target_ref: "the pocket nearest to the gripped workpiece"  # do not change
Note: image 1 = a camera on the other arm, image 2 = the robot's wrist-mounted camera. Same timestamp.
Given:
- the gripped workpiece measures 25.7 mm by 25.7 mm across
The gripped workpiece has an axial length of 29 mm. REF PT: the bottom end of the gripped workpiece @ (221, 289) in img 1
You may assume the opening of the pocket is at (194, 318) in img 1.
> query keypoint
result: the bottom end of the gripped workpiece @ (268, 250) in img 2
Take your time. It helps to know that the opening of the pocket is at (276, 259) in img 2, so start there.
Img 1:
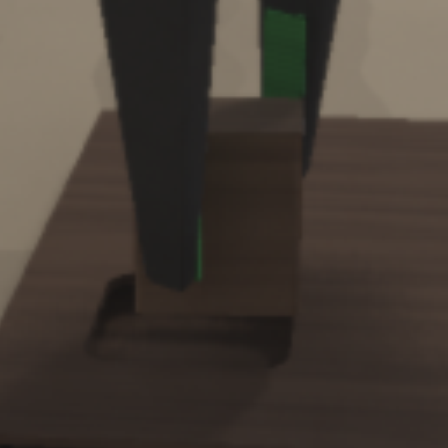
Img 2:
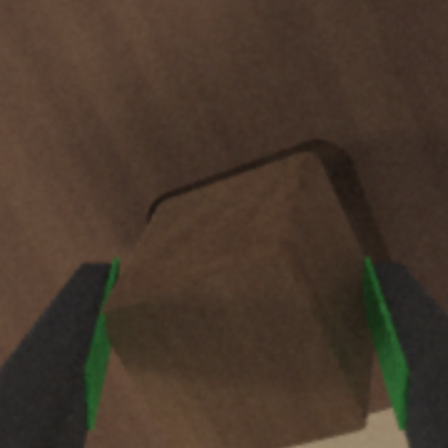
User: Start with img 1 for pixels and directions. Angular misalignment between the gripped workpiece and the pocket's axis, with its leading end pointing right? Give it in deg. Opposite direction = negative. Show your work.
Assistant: Leading end at (221, 289)
20 mm back along its center line: (221, 170)
If it were straight, that would be at (222, 174)
The difference has a component of 1.0 px left
At about 6.34 px/mm, that's 1.0 / 6.34 = 0.2 mm
Its rear end leans asin(0.2 / 20) = 1° that way, so its leading end points right
=> 1

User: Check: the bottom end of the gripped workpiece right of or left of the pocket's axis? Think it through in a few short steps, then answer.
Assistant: Leading end at (221, 289), pocket at (194, 318)
Gap along the axis ≈ 5.9 mm
Pushed straight in, it lands at (220, 321)
Its miss has a component of 26.8 px right
Scale that way ≈ 6.06 px/mm
Offset = 26.8 / 6.06 = 4.4 mm
=> Right

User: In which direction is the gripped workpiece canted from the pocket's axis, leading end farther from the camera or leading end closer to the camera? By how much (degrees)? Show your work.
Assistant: Leading end at (221, 289)
20 mm back along its center line: (221, 170)
If it were straight, that would be at (222, 174)
The difference has a component of 5.8 px farther from the camera
At about 2.33 px/mm, that's 5.8 / 2.33 = 2.5 mm
Its rear end leans asin(2.5 / 20) = 7° that way, so its leading end points closer to the camera
=> Closer, 7 degrees

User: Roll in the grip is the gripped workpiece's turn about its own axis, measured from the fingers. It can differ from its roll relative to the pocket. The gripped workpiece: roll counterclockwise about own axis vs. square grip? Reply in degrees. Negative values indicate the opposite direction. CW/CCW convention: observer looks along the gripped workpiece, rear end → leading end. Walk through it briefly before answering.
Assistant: Across its leading end, its midline runs from (142, 288) to (300, 290)
Square in the fingers, that would run from (153, 277) to (291, 302)
So it's rolled about 26° counterclockwise
=> 26

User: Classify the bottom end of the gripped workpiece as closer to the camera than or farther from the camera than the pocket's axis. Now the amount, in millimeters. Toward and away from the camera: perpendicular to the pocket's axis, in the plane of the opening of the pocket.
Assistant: Closer, 1.3 mm

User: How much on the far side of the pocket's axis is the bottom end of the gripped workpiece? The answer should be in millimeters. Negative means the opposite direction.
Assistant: -1.3
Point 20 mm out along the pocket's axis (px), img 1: (194, 206)
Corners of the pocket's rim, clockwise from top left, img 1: (110, 271), (298, 280), (288, 370), (79, 360)
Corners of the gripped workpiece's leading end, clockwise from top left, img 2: (154, 203), (314, 147), (383, 297), (228, 341)
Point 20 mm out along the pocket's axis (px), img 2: (270, 327)
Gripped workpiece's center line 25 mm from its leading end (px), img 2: (237, 351)
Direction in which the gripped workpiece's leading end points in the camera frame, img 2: [0.20, -0.43, 0.88]
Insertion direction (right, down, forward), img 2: [0.09, -0.38, 0.92]
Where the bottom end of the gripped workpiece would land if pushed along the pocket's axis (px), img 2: (270, 232)
